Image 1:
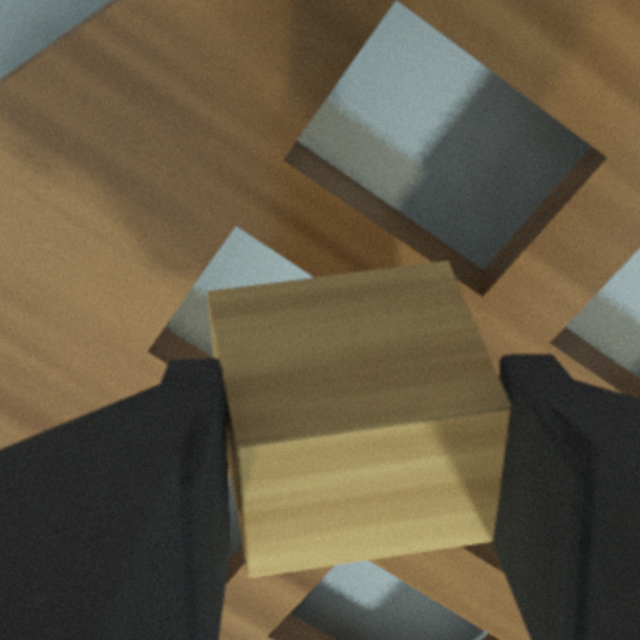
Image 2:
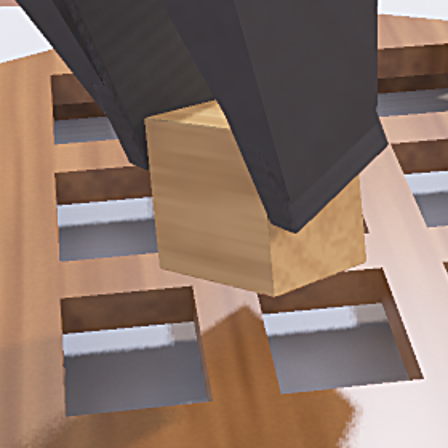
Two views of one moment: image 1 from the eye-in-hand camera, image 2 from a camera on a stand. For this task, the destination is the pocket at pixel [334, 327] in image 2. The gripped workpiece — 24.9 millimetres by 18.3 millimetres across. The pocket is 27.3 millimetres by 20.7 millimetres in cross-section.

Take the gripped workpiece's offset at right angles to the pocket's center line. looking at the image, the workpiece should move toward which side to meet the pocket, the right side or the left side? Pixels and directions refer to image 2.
the right side
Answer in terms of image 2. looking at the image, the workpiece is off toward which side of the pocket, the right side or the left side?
the left side
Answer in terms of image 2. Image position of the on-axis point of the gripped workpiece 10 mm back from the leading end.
(255, 199)
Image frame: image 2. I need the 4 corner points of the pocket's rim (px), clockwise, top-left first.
(253, 279), (382, 267), (424, 379), (281, 394)
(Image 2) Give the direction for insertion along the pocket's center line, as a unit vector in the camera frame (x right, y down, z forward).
[0.02, 0.91, 0.42]
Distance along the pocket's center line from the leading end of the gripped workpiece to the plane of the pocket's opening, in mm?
12.0 mm
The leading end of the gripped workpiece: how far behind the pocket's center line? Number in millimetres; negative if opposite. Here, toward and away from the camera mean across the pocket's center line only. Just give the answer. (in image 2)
-1.5
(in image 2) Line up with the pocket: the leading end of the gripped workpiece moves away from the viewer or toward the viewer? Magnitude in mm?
Away, 1.5 mm
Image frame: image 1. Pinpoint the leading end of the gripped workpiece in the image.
(329, 343)
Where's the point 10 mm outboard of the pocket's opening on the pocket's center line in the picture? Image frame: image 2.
(335, 271)
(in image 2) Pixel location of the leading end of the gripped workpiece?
(261, 266)
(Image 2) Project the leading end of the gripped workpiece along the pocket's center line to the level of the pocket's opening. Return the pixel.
(262, 332)
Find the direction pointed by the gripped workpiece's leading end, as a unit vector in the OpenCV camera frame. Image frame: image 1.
[-0.17, -0.69, 0.70]
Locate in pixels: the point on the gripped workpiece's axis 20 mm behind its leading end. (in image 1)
(368, 476)
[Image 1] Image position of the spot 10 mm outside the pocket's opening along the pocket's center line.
(274, 399)
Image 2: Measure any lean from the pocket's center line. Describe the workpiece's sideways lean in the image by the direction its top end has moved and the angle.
Left, 5°
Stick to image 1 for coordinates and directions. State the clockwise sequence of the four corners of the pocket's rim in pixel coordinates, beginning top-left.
(236, 226), (430, 355), (331, 466), (146, 351)
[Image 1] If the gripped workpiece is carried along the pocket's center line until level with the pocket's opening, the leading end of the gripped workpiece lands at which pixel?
(340, 290)
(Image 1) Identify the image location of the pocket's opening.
(286, 353)
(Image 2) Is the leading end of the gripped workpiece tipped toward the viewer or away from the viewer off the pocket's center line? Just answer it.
Toward
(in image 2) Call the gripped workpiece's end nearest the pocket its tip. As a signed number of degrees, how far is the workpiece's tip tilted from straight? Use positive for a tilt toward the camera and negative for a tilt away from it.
+19°
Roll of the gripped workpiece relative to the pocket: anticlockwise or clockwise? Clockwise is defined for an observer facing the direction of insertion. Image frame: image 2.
Anticlockwise
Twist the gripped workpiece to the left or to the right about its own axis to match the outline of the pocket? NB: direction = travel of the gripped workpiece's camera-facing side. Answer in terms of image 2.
Left
